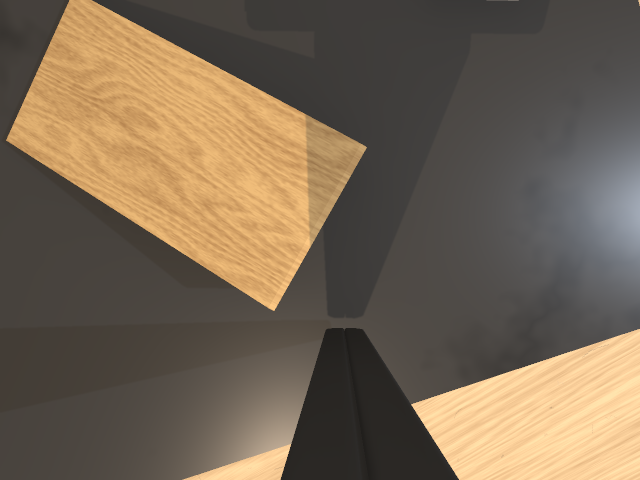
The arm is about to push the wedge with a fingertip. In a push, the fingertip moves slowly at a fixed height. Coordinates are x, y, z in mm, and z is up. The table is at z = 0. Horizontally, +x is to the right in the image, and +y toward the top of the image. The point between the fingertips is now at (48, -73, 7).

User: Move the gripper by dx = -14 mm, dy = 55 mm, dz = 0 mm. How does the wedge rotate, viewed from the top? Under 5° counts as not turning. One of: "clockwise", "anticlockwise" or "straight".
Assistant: anticlockwise

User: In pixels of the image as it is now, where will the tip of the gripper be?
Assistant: (304, 182)

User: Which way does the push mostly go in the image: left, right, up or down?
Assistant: up

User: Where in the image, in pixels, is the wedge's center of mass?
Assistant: (215, 167)

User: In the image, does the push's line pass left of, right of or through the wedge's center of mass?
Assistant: Right of it
